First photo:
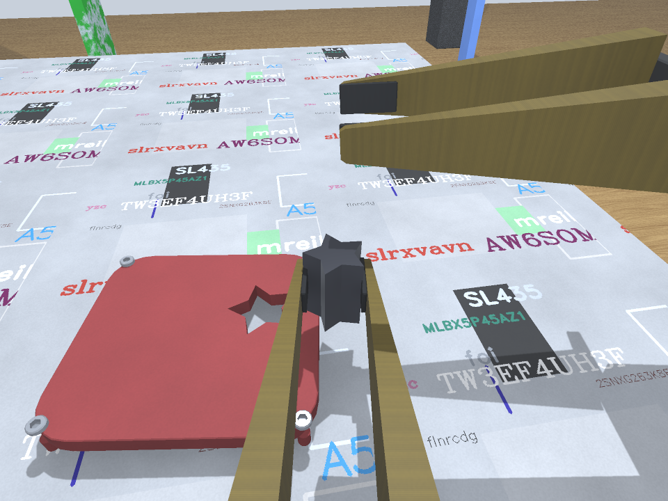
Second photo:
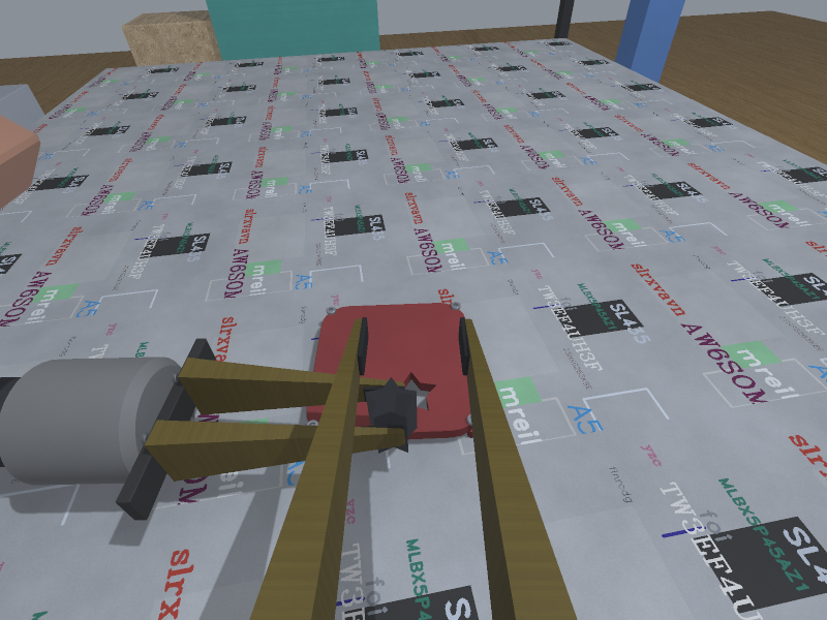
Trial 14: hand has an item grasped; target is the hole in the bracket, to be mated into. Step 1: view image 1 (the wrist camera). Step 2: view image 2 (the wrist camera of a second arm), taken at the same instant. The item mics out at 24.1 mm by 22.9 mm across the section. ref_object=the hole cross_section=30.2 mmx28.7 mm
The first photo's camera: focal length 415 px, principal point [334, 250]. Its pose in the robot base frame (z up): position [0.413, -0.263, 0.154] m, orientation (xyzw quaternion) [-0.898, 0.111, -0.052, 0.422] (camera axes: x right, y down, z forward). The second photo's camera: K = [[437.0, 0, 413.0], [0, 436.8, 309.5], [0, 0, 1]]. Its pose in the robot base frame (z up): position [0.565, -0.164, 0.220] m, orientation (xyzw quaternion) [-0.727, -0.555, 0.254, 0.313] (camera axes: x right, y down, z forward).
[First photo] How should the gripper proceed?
Move the item 31 mm to the left and 13 mm away from the viewer. Then slide it straight in.
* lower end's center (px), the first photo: [334, 309]
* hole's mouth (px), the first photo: [262, 308]
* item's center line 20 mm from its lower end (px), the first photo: [335, 275]
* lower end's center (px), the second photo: [394, 434]
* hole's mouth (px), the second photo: [411, 392]
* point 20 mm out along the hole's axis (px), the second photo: [410, 370]
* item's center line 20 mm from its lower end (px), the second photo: [391, 412]
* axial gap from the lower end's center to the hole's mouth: 9 mm
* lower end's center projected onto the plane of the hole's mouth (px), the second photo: [394, 443]
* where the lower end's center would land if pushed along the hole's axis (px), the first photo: [334, 323]
